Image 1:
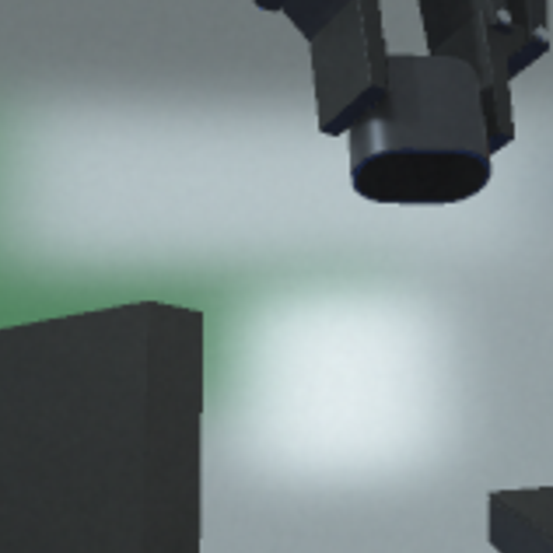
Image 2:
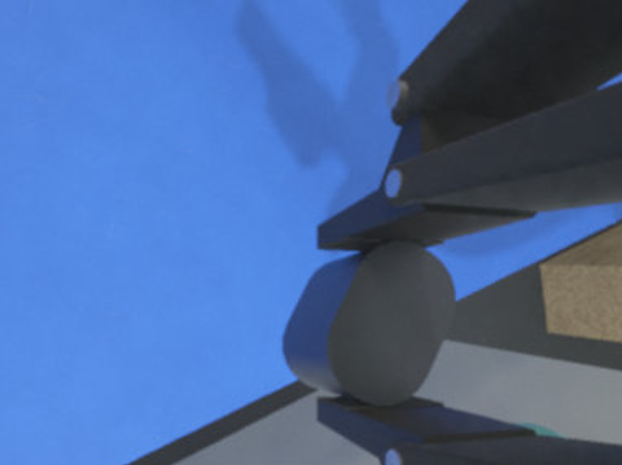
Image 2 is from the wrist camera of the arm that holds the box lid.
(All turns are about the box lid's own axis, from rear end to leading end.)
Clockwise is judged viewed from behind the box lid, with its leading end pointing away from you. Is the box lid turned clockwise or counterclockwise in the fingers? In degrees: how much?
28 degrees clockwise
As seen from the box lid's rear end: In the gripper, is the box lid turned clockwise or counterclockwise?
clockwise
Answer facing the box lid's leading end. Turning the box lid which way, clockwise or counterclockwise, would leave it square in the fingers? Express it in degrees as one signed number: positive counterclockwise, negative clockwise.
-28
